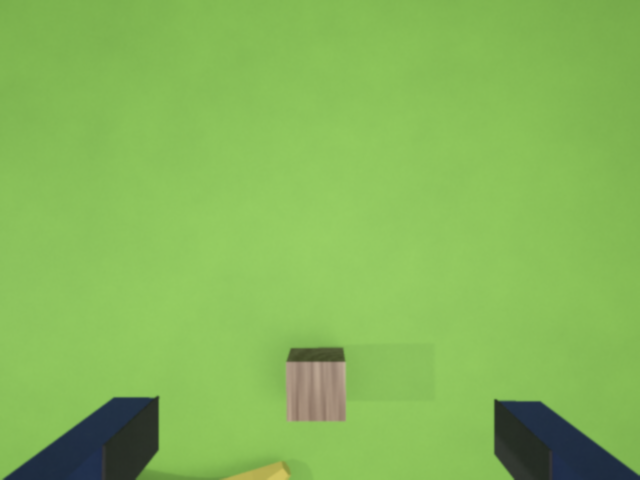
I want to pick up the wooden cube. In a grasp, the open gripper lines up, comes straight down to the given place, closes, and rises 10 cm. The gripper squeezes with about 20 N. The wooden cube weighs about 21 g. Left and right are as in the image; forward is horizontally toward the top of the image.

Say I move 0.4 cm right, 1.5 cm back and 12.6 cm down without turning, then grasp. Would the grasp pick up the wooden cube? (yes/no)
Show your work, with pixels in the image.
Open fingertips: [245, 362] and [422, 364]
Their height above the table: 1.1 cm
Way in: clear.
The fingers overlap it by 2.1 cm from their tips.
Width at the pads: 3.3 cm
Once gripped, the pads press on it head-on.
Weight: about 21 g
Center of mass: [316, 382], 1.2 cm horizontally from the middle of where it's gripped
The pads can hold that.
Answer: yes
